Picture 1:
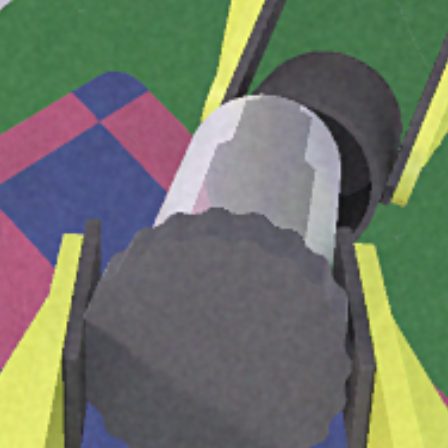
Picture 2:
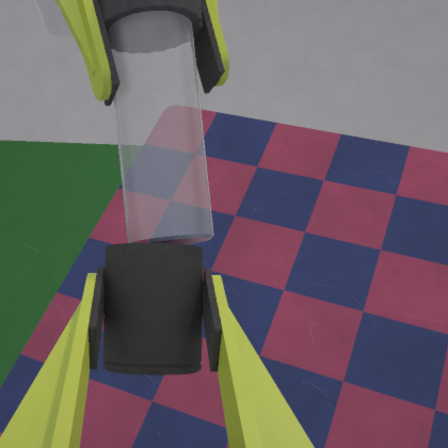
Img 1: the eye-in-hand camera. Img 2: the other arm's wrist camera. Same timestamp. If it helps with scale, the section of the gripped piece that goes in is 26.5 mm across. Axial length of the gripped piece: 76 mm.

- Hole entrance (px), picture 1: [290, 182]
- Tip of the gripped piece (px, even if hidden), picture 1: [263, 168]
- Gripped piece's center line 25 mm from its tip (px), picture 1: [250, 218]
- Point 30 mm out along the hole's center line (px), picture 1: [255, 242]
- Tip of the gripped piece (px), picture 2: [171, 243]
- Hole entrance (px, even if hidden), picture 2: [154, 248]
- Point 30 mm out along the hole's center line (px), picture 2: [155, 153]
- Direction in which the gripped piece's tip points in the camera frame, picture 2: [0.10, 0.99, -0.02]
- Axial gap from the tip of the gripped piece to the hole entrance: 2 mm
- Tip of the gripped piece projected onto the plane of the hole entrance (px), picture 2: [171, 248]
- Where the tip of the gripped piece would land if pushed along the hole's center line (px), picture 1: [265, 165]
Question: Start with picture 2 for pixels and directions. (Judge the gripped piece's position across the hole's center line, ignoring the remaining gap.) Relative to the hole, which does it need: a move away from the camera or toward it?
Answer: away
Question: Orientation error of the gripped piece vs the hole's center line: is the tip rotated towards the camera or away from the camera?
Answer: Away
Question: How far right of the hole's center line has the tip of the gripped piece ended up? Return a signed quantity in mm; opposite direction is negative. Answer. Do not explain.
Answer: 5
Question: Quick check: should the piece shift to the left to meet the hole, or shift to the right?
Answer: It should shift to the left.
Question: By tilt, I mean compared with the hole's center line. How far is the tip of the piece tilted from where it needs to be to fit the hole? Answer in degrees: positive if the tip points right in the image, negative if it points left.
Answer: +7°
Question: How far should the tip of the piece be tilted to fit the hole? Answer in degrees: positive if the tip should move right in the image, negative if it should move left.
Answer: -7°
